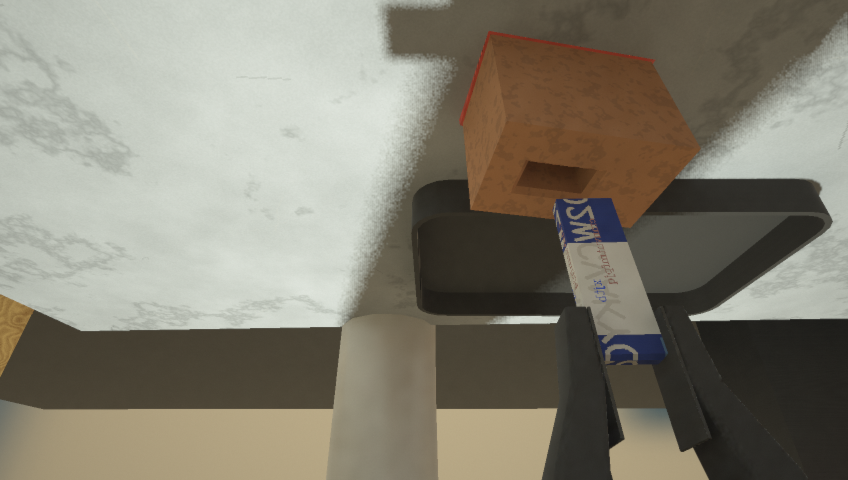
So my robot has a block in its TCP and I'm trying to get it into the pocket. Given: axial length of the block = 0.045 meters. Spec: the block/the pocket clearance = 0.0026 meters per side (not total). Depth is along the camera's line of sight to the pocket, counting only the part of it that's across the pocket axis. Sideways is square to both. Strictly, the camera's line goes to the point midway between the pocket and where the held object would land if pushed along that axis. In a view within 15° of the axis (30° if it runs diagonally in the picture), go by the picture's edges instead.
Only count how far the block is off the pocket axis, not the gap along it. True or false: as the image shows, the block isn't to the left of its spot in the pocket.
True
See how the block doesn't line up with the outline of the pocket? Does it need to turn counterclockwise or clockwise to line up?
clockwise
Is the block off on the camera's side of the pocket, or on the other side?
the other side
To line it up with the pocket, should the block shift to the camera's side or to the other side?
the camera's side
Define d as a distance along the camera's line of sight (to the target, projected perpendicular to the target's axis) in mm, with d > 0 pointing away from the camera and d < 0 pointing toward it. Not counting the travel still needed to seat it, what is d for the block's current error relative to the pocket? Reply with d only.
3.3
